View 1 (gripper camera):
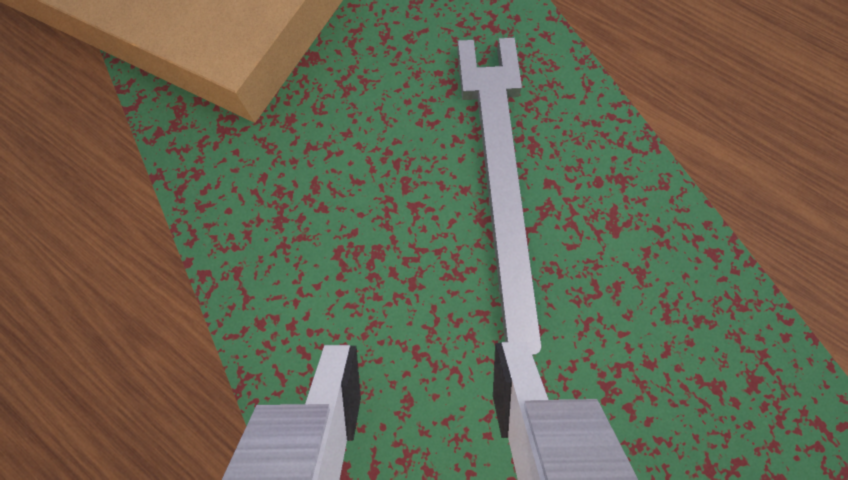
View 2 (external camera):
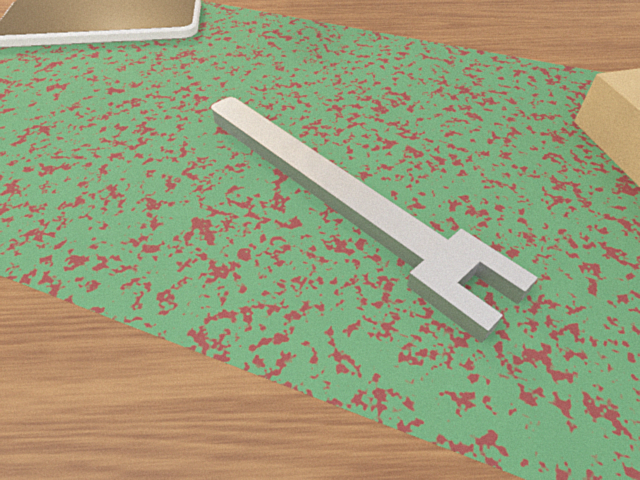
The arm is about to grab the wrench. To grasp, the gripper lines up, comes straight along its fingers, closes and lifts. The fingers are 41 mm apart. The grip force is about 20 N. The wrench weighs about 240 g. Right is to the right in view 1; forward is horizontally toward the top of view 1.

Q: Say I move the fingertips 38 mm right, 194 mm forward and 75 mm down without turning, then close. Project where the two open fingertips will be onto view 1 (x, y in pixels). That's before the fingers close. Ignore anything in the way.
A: [455, 33] and [525, 32]

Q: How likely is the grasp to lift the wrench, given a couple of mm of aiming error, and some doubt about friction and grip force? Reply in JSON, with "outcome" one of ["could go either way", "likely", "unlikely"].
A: {"outcome": "unlikely"}
